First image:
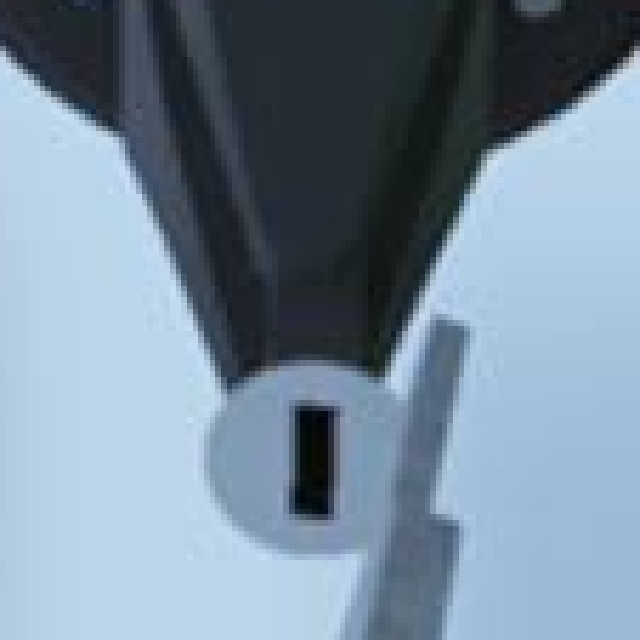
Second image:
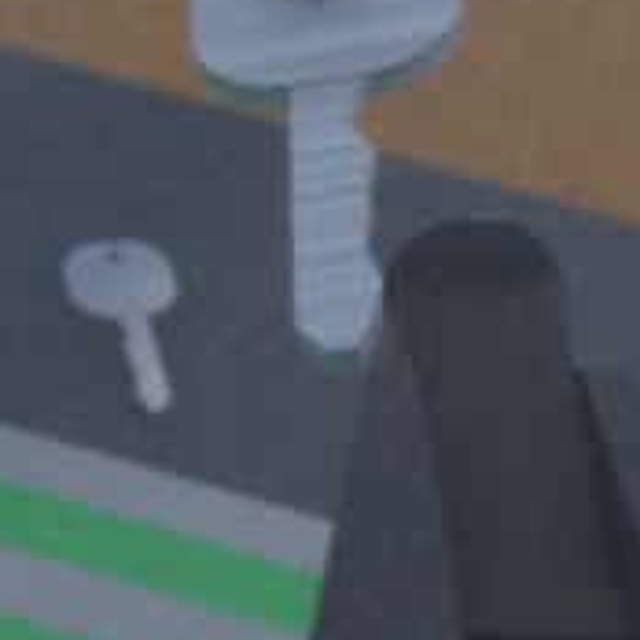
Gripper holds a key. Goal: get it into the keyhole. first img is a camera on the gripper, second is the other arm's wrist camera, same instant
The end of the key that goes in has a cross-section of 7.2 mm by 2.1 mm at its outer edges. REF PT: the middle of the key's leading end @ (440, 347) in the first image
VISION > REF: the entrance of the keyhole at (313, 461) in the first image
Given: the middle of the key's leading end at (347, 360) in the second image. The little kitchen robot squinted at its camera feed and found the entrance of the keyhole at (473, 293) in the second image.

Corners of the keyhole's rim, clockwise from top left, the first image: (293, 402), (338, 404), (334, 519), (289, 517)
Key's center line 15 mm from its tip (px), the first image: (407, 487)
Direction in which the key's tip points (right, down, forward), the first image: [0.22, -0.28, 0.93]
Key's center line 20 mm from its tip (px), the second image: (336, 168)
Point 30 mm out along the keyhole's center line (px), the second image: (436, 72)
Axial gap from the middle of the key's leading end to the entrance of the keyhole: 1.0 mm
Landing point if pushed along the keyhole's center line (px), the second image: (347, 369)
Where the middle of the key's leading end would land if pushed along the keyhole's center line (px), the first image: (440, 338)

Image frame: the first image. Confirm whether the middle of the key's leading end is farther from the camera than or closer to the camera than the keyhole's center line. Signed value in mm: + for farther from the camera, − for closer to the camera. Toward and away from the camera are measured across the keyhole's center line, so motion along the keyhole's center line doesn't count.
-8.1

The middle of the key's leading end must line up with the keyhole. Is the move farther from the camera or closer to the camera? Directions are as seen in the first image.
Farther

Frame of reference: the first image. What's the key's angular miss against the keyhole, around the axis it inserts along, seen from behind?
15 degrees clockwise

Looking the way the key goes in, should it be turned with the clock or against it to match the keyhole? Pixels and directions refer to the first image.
Against it

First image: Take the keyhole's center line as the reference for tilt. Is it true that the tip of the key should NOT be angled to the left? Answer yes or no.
no

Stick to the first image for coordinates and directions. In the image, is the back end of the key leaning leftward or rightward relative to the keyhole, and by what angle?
Leftward, 9°

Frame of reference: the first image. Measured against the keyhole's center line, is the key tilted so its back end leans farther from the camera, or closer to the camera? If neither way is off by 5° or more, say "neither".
neither

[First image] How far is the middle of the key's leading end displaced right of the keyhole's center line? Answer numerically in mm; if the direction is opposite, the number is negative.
7.6

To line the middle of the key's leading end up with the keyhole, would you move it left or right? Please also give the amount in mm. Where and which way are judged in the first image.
7.6 mm left
